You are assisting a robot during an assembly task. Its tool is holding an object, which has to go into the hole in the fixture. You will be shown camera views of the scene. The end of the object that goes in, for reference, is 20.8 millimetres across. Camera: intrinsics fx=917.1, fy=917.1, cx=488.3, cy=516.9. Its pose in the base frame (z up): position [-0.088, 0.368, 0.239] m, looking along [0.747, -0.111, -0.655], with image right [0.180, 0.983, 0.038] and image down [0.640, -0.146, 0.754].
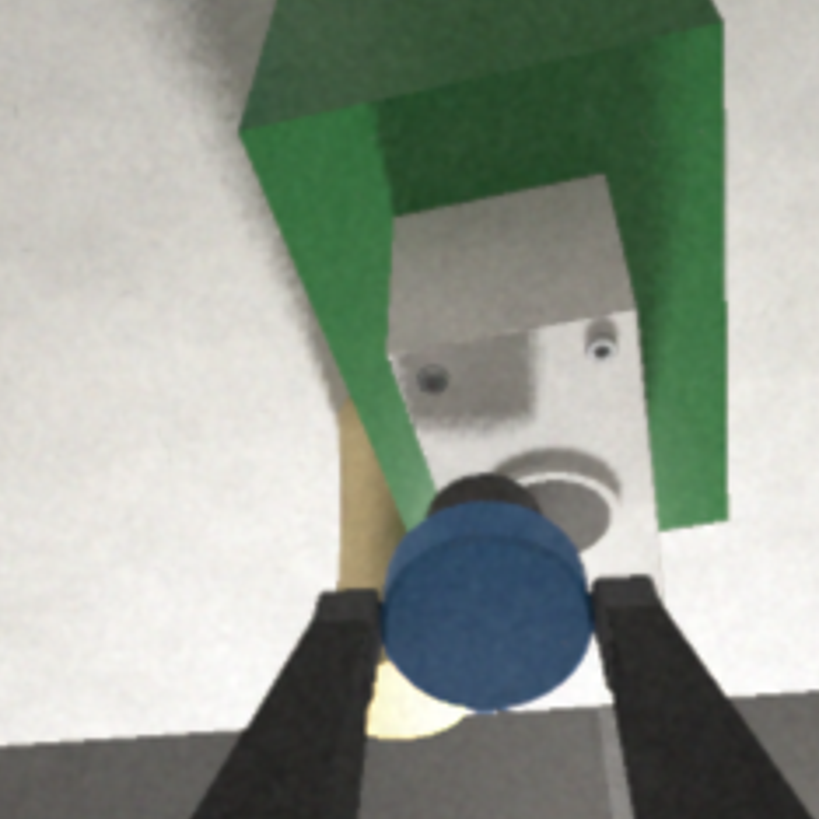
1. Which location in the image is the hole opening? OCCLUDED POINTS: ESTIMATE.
(549, 522)
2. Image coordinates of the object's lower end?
(484, 526)
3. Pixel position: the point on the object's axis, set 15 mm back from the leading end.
(485, 575)
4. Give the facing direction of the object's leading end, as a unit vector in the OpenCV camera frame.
[-0.02, -0.47, 0.88]
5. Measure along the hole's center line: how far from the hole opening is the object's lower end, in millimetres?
6 mm
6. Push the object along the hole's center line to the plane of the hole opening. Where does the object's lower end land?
(482, 498)
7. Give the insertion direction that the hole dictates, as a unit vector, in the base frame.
[0.00, 0.00, -1.00]
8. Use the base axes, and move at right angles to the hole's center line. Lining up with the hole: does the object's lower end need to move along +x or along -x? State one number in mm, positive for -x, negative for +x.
-8
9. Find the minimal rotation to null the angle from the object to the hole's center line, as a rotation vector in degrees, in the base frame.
[3, 21, 0]
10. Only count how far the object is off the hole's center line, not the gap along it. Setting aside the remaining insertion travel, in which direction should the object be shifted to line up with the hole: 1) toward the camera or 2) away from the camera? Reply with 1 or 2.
2
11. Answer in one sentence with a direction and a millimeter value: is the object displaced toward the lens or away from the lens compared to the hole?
It is displaced 7 mm toward the lens.
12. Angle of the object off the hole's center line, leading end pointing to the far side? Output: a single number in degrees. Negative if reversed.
+20.9
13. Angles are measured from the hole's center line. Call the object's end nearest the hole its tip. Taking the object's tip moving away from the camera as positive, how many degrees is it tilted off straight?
20.9°
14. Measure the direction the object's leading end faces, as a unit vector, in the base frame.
[0.35, -0.05, -0.93]
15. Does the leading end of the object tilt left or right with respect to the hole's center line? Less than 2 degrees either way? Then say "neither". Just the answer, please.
neither
